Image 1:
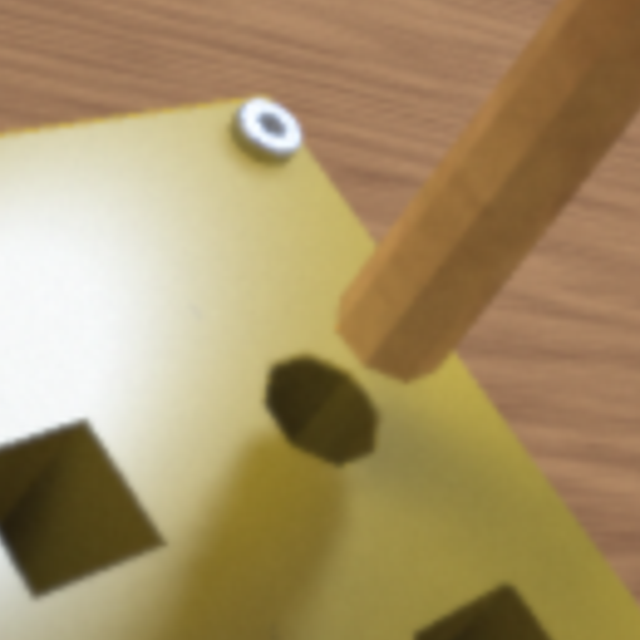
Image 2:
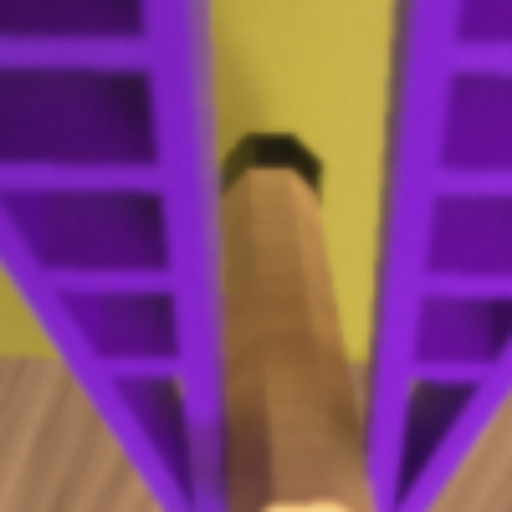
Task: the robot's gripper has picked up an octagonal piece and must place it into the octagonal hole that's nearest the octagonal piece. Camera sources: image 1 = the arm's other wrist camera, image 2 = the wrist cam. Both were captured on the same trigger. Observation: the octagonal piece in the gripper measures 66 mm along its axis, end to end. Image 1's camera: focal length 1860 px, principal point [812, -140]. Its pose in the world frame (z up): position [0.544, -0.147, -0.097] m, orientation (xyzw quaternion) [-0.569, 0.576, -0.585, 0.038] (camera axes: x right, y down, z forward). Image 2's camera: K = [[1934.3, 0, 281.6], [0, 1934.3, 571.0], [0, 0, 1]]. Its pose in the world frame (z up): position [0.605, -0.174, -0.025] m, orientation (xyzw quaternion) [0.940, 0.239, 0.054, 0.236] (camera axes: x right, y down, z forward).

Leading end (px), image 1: [388, 334]
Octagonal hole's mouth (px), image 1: [323, 407]
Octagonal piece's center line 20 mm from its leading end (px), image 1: [541, 132]
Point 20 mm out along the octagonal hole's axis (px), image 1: [483, 221]
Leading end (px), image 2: [268, 215]
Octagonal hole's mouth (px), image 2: [270, 183]
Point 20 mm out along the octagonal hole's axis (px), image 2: [265, 259]
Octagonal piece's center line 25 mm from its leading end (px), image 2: [279, 315]
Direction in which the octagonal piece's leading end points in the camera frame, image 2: [-0.03, -0.45, 0.89]
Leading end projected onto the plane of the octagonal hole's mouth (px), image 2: [270, 187]
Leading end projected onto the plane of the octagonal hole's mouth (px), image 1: [326, 406]

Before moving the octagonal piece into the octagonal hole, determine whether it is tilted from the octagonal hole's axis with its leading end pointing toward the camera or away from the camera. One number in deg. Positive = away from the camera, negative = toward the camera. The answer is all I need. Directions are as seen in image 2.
2

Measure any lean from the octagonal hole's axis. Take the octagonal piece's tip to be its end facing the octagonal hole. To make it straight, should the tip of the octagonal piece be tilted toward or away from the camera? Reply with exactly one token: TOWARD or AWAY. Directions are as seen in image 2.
TOWARD

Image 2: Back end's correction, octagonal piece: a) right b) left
b

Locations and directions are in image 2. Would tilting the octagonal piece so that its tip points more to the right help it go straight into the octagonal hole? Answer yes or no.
yes

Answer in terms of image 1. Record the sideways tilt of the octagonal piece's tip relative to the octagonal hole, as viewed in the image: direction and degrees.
Right, 3°

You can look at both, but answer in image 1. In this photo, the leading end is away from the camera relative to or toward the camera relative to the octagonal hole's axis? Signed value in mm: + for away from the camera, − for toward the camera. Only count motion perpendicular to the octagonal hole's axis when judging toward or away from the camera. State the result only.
0.4
